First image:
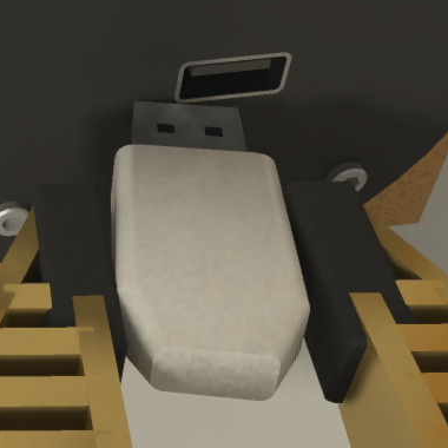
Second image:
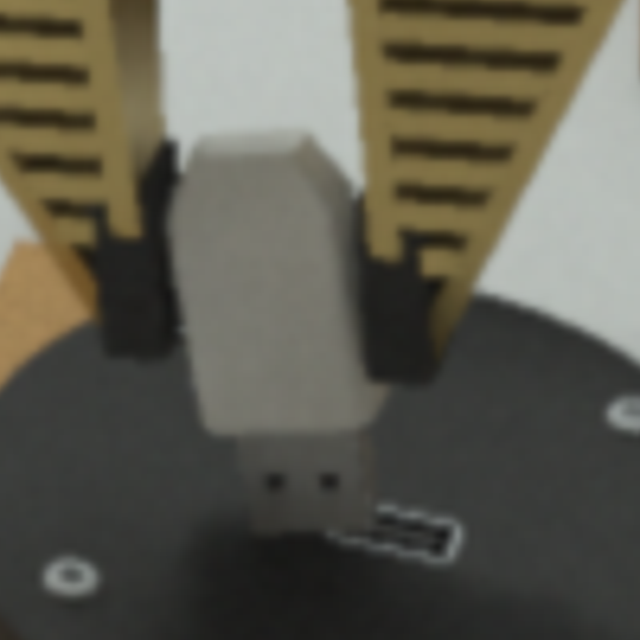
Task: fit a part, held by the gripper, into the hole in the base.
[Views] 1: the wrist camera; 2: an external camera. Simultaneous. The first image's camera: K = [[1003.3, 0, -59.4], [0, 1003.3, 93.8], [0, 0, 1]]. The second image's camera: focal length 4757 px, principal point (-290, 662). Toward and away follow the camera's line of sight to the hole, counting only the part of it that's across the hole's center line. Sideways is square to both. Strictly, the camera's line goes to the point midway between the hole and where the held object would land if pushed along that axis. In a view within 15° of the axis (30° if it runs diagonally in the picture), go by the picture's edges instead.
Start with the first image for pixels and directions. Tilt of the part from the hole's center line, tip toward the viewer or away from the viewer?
away

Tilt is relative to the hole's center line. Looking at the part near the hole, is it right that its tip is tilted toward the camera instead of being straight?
No

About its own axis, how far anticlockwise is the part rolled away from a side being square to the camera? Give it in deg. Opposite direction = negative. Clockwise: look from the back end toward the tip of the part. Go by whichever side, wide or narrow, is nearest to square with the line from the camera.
-12

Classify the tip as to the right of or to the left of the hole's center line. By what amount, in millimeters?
left, 7.3 mm

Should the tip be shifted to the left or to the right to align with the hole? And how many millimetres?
right, 7.3 mm

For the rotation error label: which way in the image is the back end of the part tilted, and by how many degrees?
Left, 10°

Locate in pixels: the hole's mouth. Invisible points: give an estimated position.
(232, 77)

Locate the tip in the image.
(183, 119)

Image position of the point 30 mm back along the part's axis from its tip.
(204, 293)

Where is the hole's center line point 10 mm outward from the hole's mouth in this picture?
(266, 133)

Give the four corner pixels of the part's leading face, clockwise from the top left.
(134, 99), (238, 106), (233, 138), (131, 131)

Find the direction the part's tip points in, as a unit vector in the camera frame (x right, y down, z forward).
[0.14, -0.52, 0.84]

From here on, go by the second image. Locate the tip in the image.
(317, 523)

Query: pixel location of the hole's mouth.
(387, 529)

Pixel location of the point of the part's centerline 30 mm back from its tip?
(266, 240)

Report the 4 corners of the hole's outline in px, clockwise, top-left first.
(330, 499), (457, 527), (445, 559), (317, 530)

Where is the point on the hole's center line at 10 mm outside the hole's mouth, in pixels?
(397, 447)

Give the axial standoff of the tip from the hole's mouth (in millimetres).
2.0 mm

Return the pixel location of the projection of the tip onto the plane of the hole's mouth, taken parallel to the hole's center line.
(315, 539)

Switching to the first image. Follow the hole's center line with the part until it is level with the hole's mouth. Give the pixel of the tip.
(178, 108)

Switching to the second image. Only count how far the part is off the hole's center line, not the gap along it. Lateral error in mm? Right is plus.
-6.7 mm
